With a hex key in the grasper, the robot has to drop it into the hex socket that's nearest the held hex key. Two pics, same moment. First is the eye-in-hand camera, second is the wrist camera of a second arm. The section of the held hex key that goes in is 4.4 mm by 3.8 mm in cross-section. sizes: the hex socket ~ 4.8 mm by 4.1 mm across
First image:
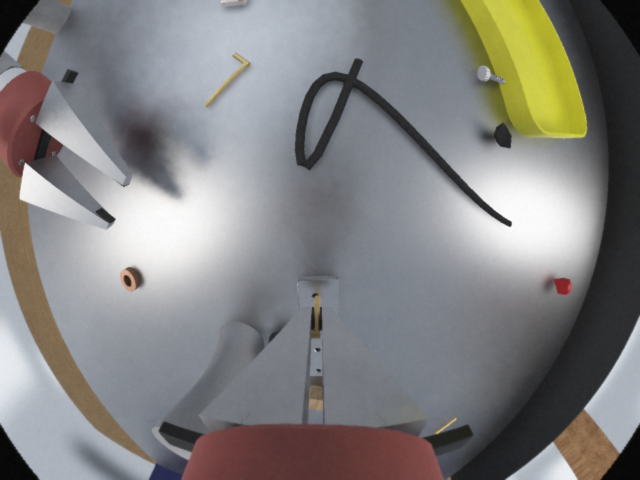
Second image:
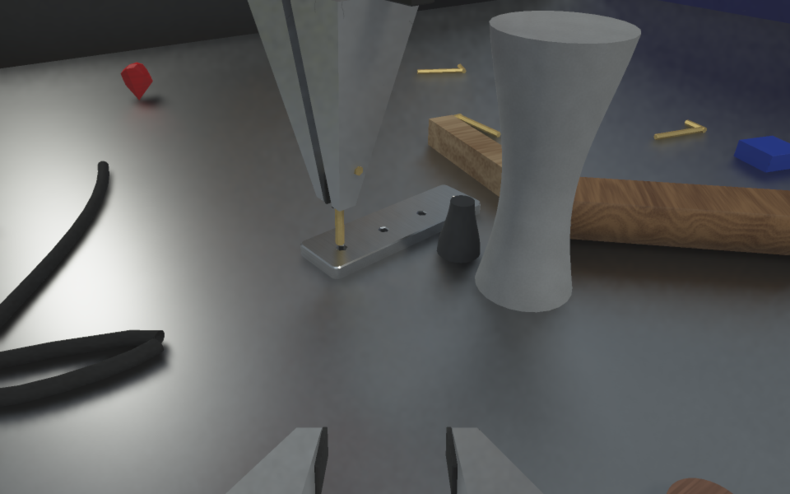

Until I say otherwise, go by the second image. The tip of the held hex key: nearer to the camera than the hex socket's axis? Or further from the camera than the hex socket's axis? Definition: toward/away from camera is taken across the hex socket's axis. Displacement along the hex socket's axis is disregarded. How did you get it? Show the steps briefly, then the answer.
The second image: tip at (340, 243), hex socket at (341, 247)
The first image: tip at (317, 297), hex socket at (315, 296)
Let g be the gap along the axis, d the offset away from the second image's camera, and s the offset to the right in the second image
s ≈ -0.8 mm
In the second image it looks 1.9 mm out along the axis: 0.85 g + 0.53 d = 1.9
In the first image it looks 1.7 mm across the axis (right is positive): 0.85 d - 0.53 s = 1.7
Solving: g = 1.3 mm, d = 1.5 mm
Final answer: further

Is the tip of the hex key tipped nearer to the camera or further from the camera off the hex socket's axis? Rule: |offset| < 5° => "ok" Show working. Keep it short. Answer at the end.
If it were straight, the hex key would be seen about 58° from end-on
It's seen about 58° from end-on
Its back end leans 58 - 58 = 0°
Final answer: ok

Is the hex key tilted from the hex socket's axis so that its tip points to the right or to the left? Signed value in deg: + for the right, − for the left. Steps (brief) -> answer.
Tip at (340, 243)
10 mm back along its center line: (339, 226)
If it were straight, that would be at (339, 226)
The difference has a component of 0.3 px to the right
At about 2.08 px/mm, that's 0.3 / 2.08 = 0.1 mm
Its back end leans asin(0.1 / 10) = 1° that way, so its tip points to the left
Final answer: -1

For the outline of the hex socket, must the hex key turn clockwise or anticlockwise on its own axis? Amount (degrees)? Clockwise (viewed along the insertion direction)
Unclear from this view: somewhere between 34° clockwise and 8° anticlockwise. I'd look again from closer, or from another side.

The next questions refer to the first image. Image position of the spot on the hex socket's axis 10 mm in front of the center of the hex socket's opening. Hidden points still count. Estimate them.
(315, 302)

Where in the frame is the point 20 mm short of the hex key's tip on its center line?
(317, 311)

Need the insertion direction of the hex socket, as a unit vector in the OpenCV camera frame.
[0.00, -0.25, 0.97]

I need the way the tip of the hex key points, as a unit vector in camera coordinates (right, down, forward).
[0.01, -0.26, 0.96]

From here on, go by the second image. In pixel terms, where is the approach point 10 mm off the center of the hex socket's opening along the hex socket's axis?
(341, 230)

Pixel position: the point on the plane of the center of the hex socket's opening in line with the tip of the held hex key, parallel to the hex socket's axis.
(340, 245)

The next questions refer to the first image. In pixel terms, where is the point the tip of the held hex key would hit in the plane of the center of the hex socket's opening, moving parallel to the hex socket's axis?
(317, 296)

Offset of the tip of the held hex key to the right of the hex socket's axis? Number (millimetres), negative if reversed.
1.7

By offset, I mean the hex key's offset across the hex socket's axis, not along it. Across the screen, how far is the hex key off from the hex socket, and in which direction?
1.7 mm to the right
